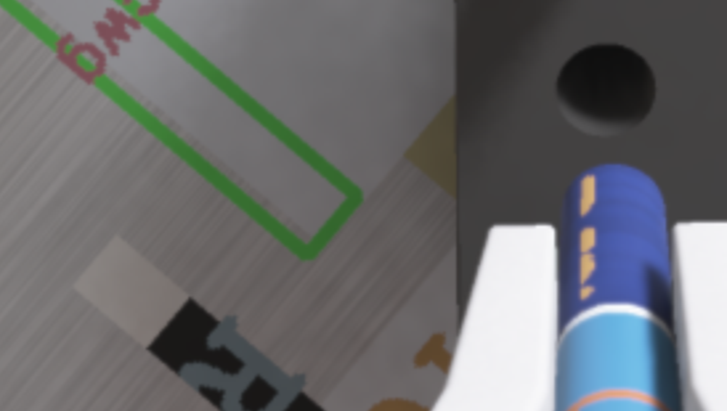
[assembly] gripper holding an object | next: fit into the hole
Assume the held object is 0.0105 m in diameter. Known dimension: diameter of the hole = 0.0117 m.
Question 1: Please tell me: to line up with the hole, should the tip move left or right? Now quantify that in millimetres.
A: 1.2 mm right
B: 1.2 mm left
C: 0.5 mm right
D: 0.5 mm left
A
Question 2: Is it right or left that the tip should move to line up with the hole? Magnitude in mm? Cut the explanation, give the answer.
1.2 mm right
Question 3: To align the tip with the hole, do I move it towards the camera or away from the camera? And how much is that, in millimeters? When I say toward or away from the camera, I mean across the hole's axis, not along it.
3.1 mm towards
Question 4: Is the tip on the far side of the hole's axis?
yes
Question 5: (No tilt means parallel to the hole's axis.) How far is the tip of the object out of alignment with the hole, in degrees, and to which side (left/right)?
3 degrees, right
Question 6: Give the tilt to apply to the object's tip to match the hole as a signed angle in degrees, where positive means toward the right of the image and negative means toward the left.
-3°
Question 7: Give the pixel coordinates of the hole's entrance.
(605, 90)
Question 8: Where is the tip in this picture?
(612, 209)
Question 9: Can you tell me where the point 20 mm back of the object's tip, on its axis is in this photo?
(615, 314)
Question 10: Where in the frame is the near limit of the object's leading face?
(606, 164)
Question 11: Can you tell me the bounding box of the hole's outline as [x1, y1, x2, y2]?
[555, 43, 655, 135]
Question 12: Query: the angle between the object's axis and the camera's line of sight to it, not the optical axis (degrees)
28
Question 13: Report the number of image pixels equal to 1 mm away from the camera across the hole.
8.0
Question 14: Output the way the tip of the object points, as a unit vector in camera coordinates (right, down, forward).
[0.04, -0.31, 0.95]
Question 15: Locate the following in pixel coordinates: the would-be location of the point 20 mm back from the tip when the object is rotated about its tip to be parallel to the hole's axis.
(627, 311)
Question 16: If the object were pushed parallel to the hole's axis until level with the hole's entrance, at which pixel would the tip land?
(599, 115)
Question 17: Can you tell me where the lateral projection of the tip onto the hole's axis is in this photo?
(620, 180)
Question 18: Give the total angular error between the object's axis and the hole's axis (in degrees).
3
